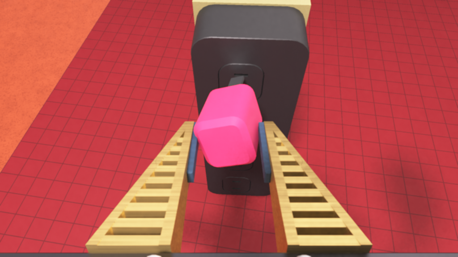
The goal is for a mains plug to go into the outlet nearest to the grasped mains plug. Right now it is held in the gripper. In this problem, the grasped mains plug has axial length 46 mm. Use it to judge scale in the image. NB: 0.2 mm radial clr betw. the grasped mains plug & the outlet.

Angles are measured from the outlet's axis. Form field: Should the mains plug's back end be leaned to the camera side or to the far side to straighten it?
The back end should be leaned 19° to the far side.
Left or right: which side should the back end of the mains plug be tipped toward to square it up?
Right
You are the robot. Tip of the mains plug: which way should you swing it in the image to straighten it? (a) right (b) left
b
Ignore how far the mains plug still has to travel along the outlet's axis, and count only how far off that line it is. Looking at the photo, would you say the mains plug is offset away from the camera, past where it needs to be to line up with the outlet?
No
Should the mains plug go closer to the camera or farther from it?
Farther
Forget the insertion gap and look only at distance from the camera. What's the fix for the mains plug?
Move it away from the camera.
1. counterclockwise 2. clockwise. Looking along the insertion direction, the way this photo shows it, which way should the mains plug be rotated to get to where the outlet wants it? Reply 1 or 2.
2
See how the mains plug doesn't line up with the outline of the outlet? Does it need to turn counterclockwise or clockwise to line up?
clockwise
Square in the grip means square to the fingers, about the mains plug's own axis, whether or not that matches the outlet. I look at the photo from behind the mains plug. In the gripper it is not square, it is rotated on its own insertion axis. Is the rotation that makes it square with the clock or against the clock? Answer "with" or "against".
with
